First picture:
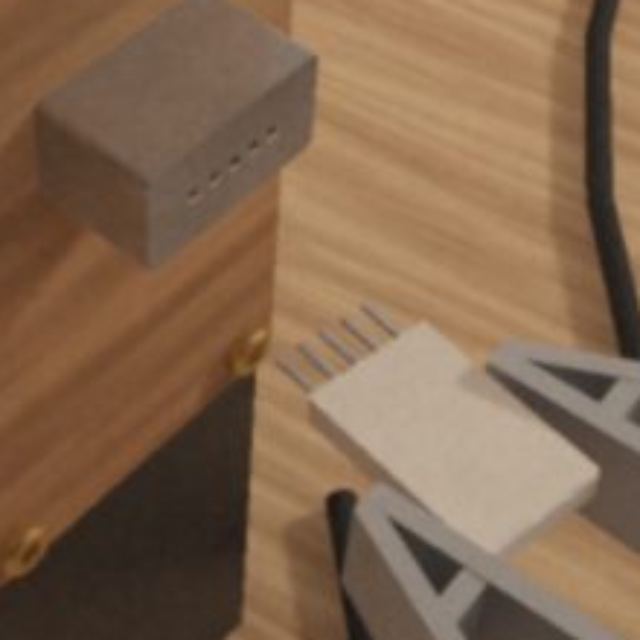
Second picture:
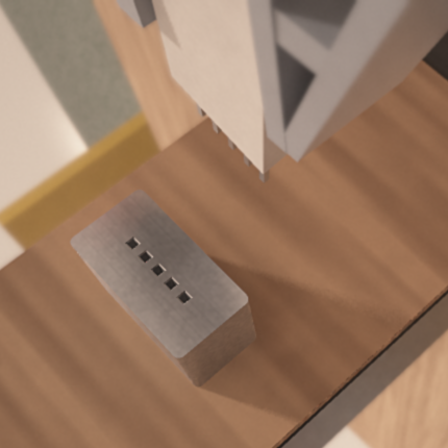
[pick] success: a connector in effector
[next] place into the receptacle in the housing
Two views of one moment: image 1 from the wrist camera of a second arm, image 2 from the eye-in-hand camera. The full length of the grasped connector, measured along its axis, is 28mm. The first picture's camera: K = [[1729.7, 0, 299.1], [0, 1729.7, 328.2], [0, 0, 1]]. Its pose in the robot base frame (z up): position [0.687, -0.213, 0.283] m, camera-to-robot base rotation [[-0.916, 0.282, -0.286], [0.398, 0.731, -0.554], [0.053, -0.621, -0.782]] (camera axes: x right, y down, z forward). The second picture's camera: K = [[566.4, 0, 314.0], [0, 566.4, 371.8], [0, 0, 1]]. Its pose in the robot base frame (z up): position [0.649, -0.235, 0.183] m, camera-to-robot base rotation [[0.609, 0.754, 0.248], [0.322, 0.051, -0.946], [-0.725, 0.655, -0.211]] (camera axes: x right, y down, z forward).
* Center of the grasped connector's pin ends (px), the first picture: (321, 331)
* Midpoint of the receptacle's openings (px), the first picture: (235, 162)
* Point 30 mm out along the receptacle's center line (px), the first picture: (513, 348)
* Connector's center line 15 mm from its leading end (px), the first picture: (434, 431)
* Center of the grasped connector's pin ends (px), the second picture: (233, 145)
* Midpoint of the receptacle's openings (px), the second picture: (158, 270)
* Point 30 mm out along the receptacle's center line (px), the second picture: (59, 84)
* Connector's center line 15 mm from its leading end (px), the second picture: (224, 54)
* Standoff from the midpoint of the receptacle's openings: 10.9 mm
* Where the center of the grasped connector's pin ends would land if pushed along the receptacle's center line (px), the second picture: (243, 202)
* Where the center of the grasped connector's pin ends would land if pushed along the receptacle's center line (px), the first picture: (231, 268)
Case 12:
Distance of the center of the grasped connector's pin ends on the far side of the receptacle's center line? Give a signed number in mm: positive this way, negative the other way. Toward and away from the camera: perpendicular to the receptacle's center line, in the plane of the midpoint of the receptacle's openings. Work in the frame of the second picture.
5.9
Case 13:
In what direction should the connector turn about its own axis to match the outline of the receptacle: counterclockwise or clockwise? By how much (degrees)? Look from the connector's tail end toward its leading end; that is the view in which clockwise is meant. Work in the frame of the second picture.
0.0°
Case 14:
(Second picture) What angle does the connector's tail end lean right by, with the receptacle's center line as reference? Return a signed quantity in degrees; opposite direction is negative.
0.5
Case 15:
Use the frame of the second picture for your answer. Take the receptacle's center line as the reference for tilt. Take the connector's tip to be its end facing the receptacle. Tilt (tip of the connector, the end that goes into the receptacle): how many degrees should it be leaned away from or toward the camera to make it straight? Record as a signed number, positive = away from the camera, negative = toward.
-10.2°
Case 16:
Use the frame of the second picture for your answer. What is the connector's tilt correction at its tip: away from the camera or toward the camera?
The tip needs 10.2° toward the camera.
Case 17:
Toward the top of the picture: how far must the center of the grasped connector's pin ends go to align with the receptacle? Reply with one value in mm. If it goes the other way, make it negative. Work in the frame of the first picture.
8.0
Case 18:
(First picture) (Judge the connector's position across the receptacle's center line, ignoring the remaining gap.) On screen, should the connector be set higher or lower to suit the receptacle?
higher
